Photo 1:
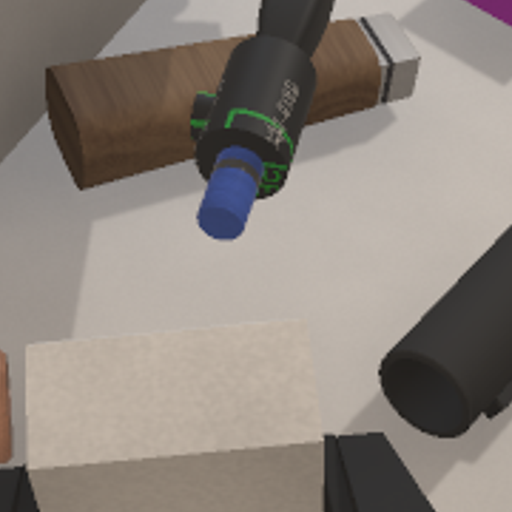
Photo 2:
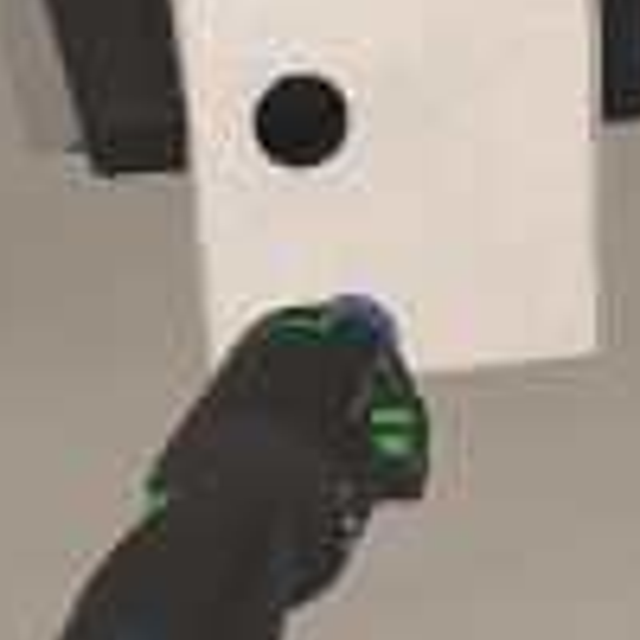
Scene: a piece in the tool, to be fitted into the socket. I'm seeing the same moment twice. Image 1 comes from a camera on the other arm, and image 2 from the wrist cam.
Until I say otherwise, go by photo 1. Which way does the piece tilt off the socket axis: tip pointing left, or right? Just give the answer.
Left
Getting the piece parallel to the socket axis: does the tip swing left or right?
Right
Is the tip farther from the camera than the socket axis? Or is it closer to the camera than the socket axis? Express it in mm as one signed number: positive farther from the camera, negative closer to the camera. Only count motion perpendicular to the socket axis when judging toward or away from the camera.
+5.6
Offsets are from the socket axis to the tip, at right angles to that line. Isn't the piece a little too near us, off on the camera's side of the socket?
No
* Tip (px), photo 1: [220, 224]
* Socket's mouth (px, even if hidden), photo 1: [237, 377]
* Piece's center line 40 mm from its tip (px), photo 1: [295, 6]
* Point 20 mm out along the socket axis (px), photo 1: [221, 237]
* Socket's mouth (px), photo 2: [301, 121]
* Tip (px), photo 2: [353, 338]
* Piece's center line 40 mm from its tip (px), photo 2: [187, 622]
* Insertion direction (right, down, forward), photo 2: [-0.08, -0.51, 0.86]
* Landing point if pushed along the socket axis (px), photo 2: [306, 202]
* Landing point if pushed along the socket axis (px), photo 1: [239, 408]
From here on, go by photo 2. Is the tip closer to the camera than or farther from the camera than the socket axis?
Farther
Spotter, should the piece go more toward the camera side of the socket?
Yes
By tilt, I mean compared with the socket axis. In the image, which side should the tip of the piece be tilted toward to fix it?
Left
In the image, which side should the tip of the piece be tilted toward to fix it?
Left
